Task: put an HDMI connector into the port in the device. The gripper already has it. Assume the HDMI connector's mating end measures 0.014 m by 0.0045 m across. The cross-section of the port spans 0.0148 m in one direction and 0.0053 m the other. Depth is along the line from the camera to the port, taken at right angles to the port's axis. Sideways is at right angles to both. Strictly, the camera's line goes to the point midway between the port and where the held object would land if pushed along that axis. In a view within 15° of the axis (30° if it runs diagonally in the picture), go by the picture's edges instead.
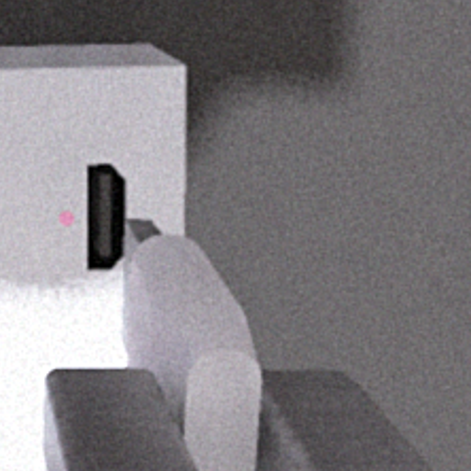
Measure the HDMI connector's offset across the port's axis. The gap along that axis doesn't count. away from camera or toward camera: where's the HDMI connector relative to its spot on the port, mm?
toward camera, 1.0 mm

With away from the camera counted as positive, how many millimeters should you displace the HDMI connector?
1.0 mm

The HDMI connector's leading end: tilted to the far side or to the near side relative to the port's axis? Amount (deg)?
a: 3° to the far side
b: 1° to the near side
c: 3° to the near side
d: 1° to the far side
c
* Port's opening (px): [106, 217]
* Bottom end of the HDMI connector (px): [142, 278]
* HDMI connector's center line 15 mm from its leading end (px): [178, 351]
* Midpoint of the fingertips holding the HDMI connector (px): [196, 417]
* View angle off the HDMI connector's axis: 28°
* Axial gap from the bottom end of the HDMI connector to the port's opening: 23.9 mm
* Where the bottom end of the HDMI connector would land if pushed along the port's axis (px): [103, 210]
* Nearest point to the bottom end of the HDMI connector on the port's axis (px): [147, 286]
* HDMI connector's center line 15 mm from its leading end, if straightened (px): [179, 340]
